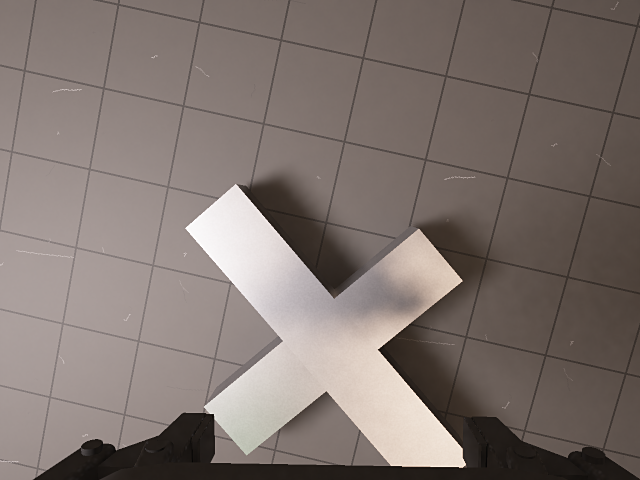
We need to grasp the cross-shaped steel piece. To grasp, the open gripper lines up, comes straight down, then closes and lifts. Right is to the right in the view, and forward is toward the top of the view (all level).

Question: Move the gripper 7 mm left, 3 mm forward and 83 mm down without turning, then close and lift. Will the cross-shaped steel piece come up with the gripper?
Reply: Yes.

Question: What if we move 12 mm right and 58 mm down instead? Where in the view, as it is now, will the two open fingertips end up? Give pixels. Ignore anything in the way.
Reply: (281, 361) and (451, 362)

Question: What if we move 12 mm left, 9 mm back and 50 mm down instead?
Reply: (219, 389) and (395, 391)
